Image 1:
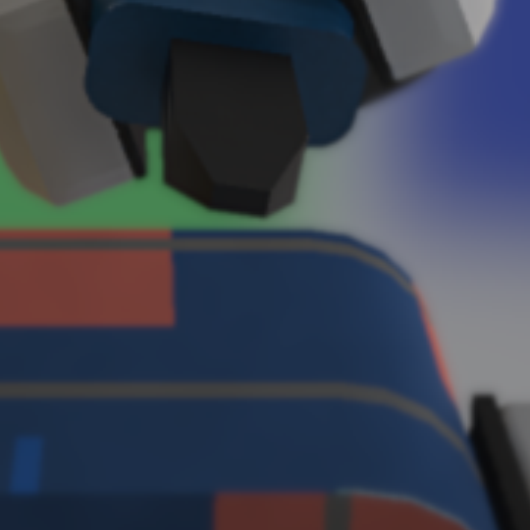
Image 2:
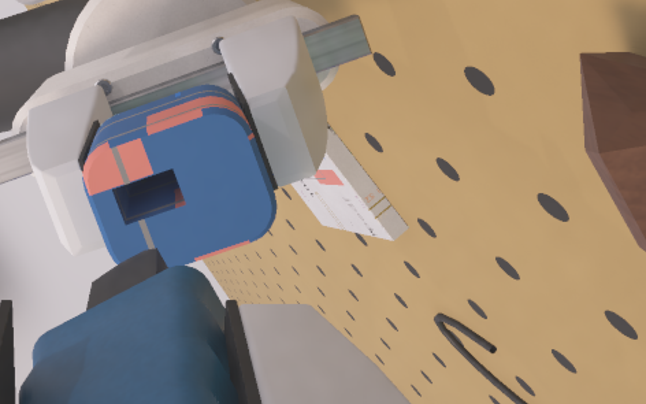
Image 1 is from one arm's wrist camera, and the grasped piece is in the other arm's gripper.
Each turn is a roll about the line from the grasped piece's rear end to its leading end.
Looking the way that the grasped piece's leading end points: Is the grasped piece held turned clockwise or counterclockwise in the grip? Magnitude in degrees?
Counterclockwise, 30°

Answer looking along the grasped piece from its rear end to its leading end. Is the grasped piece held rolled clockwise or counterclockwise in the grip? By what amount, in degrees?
Counterclockwise, 30°

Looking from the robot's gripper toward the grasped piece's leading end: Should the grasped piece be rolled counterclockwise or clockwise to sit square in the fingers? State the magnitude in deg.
Clockwise, 30°

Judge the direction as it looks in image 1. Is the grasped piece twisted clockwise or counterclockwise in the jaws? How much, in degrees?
Clockwise, 30°

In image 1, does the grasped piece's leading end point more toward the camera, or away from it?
Toward
